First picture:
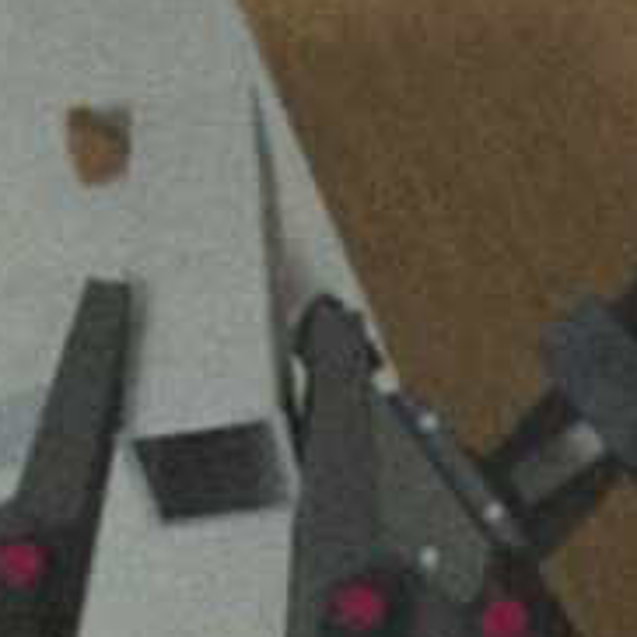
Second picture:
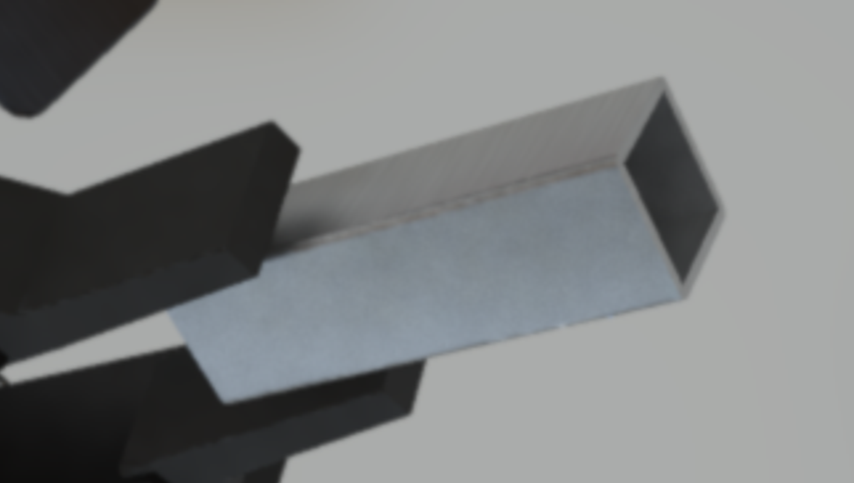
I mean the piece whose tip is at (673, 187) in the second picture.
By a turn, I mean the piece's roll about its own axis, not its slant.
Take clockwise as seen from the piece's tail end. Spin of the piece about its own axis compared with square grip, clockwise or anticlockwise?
Anticlockwise
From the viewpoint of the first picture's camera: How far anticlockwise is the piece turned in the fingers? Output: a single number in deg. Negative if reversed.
17
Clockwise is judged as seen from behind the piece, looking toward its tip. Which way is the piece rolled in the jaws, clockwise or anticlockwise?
Anticlockwise
